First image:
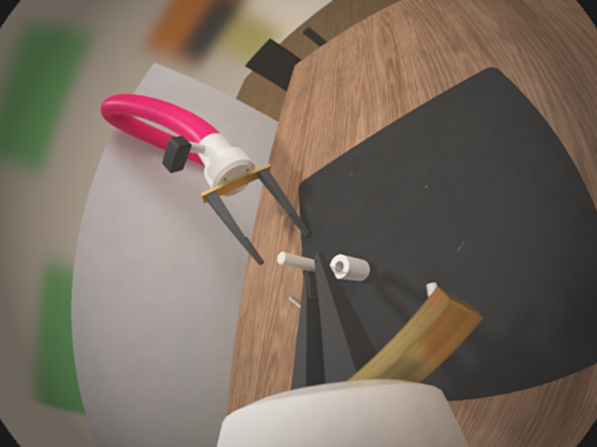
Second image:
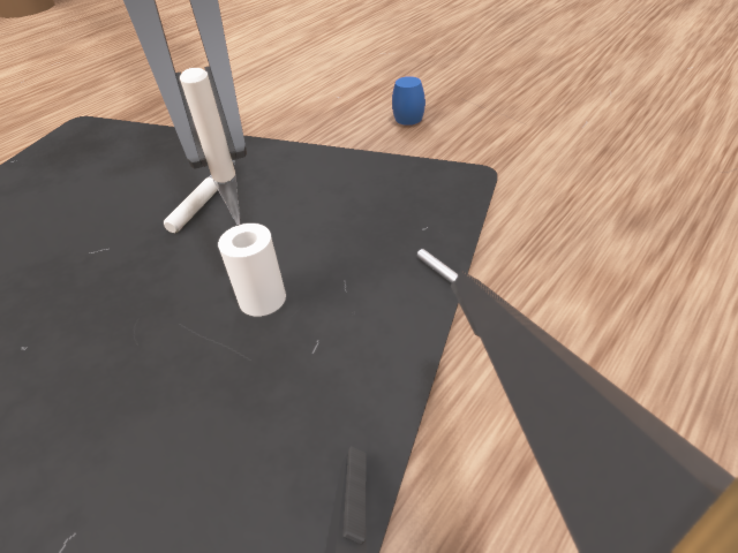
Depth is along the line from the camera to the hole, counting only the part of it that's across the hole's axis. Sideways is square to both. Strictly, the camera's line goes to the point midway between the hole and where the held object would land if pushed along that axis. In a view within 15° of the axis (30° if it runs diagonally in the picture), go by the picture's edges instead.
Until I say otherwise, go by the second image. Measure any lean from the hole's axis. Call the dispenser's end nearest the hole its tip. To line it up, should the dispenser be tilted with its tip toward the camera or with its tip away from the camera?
Tilt it 5° with its tip toward the camera.
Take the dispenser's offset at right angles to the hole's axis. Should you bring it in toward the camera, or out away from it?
In toward the camera
